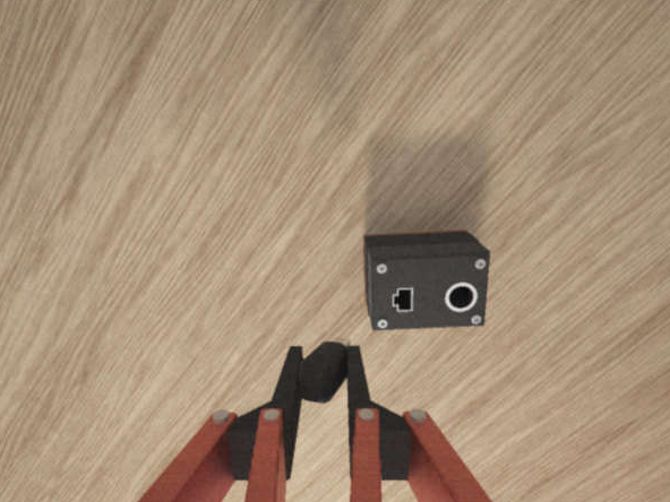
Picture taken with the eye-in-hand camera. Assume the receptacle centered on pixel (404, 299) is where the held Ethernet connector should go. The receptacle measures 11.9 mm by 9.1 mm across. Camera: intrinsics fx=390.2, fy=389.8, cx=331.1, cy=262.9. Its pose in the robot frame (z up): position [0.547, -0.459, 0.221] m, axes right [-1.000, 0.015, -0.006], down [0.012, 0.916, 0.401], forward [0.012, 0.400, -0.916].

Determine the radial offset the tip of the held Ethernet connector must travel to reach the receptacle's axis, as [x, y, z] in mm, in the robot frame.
[-32.5, -11.5, -0.8]

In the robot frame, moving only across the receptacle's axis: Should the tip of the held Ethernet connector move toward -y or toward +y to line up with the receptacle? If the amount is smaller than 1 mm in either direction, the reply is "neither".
-y

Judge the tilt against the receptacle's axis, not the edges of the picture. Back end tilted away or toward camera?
toward

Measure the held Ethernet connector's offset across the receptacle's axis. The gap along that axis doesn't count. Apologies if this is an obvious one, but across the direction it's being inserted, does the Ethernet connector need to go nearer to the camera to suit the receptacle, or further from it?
nearer

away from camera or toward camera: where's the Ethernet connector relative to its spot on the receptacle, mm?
away from camera, 5 mm

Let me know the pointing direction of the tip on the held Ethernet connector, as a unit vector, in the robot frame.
[-0.29, 0.30, -0.91]

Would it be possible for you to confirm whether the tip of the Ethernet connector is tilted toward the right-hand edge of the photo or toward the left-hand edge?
It is tilted toward the right-hand edge.

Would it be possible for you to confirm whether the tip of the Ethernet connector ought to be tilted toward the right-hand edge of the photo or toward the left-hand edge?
It ought to be tilted toward the left-hand edge.

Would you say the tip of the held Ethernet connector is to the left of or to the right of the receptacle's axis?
Left

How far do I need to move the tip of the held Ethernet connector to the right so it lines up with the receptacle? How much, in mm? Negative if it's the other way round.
34

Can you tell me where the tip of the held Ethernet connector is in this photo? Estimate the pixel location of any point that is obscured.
(343, 349)

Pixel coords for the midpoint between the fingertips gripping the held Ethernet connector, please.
(325, 365)

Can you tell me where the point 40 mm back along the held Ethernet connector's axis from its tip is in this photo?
(313, 383)

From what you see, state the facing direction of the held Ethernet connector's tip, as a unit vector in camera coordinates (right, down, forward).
[0.30, -0.10, 0.95]

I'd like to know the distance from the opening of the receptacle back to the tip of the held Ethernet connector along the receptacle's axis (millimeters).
29 mm

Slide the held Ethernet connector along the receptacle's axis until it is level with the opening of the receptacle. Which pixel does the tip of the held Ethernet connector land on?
(342, 320)
